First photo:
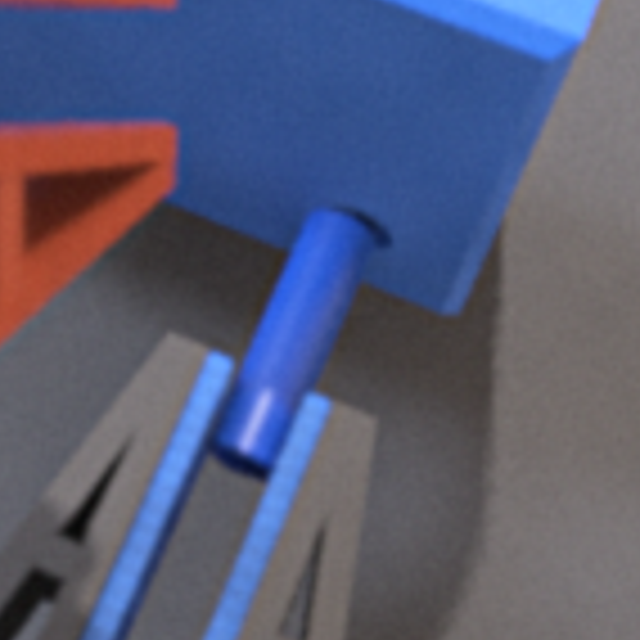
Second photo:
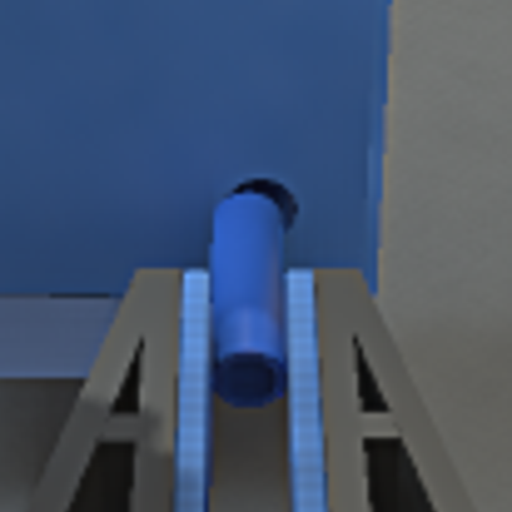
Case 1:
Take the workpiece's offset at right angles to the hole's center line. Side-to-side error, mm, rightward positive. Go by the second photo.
-1.3 mm

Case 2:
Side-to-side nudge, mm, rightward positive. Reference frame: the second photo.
1.3 mm

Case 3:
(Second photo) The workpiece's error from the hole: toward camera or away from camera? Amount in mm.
Away from camera, 1.2 mm.

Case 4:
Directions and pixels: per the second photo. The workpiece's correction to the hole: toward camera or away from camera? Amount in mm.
Toward camera, 1.2 mm.
